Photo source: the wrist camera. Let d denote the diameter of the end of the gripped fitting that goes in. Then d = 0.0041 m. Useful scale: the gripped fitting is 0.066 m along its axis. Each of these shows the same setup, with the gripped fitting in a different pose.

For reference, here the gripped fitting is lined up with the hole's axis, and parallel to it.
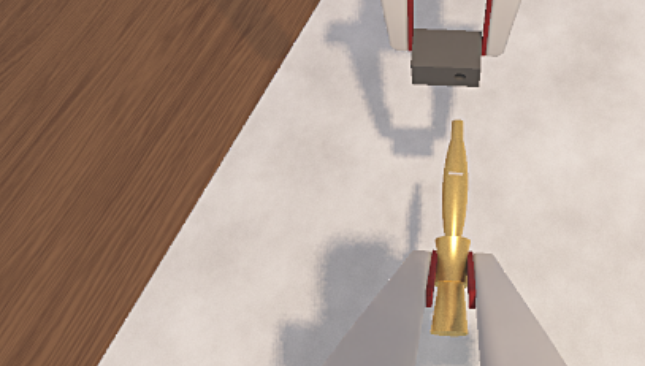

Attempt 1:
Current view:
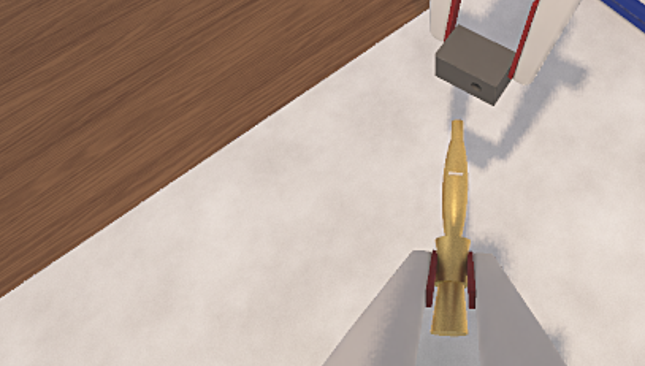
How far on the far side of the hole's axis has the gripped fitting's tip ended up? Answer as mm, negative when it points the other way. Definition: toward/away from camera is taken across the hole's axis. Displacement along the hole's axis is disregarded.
4
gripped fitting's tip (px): [457, 122]

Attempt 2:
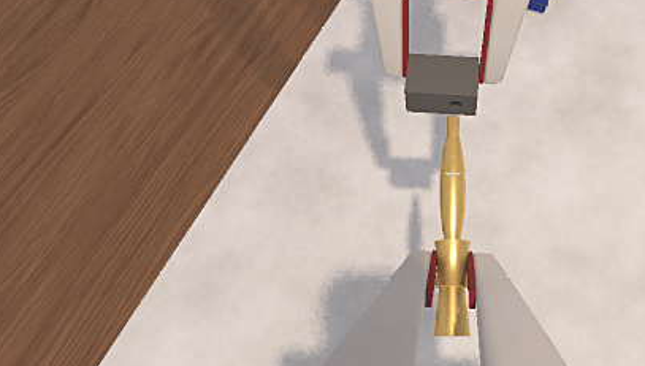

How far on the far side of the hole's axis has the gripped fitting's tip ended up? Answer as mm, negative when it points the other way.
-2
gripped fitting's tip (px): [453, 117]

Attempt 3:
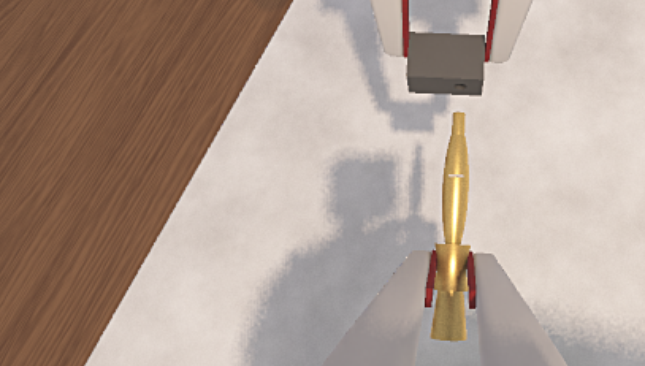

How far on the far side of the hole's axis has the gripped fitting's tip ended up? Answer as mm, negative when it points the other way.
2
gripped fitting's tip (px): [459, 113]

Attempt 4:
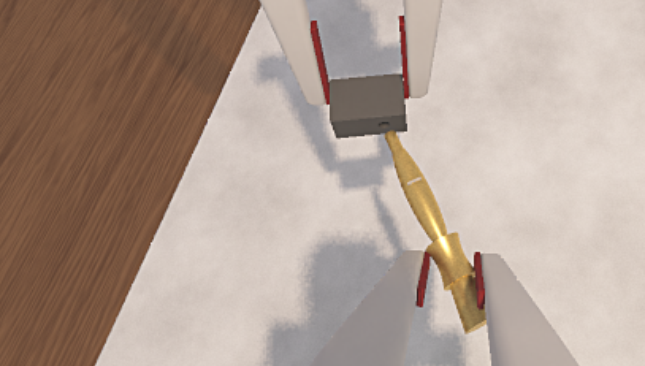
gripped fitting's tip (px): [389, 134]

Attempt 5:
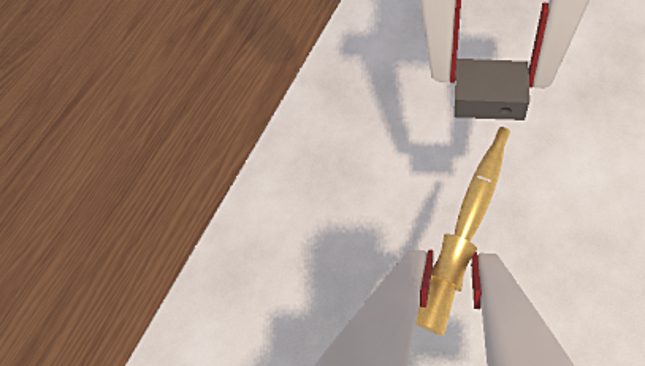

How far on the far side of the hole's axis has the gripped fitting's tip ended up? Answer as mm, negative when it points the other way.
4
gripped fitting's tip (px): [504, 130]

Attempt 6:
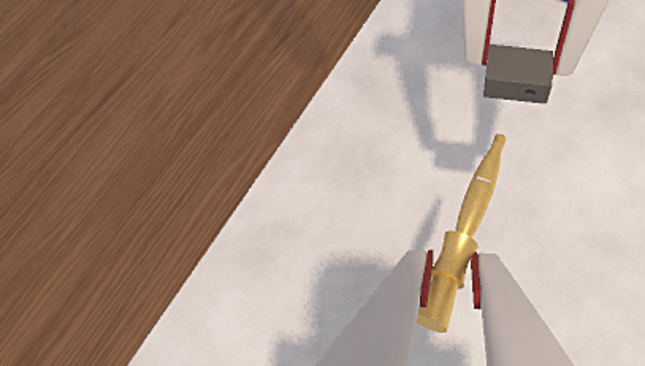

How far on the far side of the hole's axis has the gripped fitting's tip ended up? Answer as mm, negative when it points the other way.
-4
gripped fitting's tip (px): [501, 137]

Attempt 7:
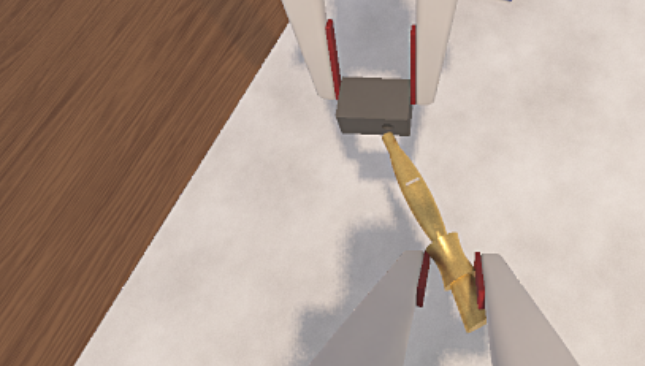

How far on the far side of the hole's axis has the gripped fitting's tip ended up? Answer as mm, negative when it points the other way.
-4
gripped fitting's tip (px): [387, 135]
